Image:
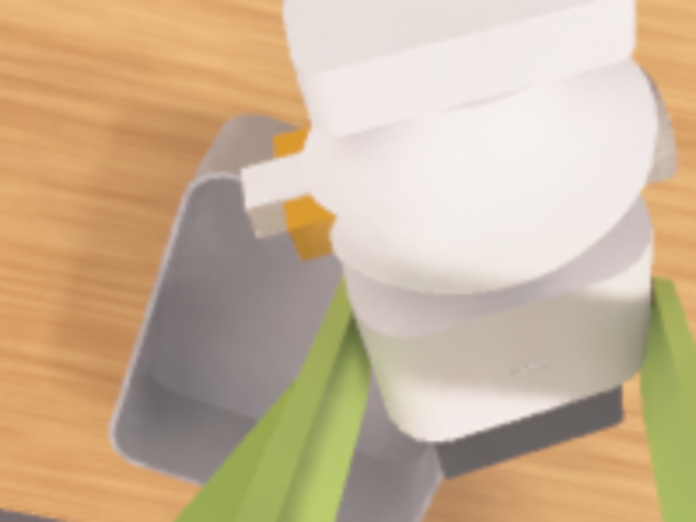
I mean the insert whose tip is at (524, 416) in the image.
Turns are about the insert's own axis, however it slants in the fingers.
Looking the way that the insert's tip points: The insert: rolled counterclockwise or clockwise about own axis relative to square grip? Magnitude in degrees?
Counterclockwise, 17.8°
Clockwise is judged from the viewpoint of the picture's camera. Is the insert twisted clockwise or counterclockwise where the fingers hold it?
Counterclockwise
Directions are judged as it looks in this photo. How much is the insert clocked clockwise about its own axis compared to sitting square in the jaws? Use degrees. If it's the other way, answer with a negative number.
-17.8
